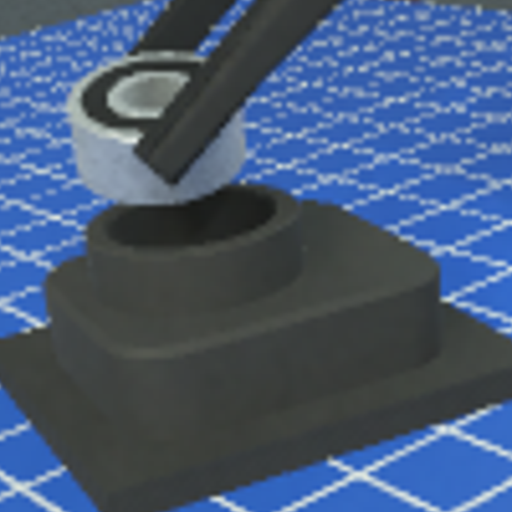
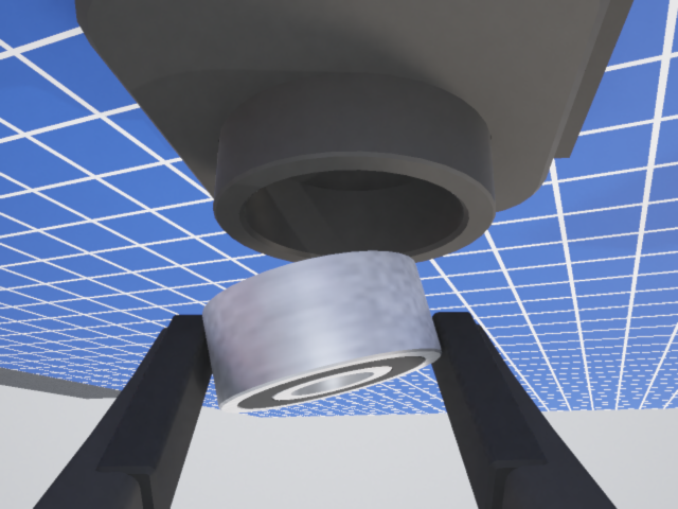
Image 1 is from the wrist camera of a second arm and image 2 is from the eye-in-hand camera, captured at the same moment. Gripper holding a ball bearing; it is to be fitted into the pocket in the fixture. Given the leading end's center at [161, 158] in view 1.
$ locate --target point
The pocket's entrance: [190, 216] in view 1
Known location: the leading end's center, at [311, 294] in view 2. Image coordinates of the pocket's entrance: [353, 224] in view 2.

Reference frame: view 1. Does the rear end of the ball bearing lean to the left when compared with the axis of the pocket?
No

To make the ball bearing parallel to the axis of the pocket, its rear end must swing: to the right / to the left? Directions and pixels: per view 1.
Left

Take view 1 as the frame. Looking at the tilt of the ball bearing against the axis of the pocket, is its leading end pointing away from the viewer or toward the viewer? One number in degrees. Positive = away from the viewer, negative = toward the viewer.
15

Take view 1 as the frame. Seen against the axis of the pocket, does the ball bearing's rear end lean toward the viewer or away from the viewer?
Toward
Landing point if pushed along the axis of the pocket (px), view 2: [313, 230]

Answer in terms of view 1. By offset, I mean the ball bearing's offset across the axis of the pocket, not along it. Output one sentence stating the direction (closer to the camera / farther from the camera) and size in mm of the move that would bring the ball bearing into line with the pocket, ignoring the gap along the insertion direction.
Move it 5 mm closer to the camera.

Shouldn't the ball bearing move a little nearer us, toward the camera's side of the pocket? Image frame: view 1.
Yes
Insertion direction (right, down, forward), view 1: [0.13, 0.86, 0.50]
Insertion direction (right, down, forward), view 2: [0.02, -0.94, 0.34]
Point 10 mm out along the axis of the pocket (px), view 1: [183, 162]
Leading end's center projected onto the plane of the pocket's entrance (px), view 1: [168, 210]
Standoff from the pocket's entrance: 10 mm
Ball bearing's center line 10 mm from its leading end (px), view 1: [155, 108]
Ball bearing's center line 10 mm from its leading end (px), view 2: [327, 362]

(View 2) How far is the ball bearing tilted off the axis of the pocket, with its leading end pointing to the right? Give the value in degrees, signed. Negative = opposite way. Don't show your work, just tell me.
-15

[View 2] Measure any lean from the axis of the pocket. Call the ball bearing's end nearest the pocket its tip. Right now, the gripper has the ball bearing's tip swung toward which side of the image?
Left
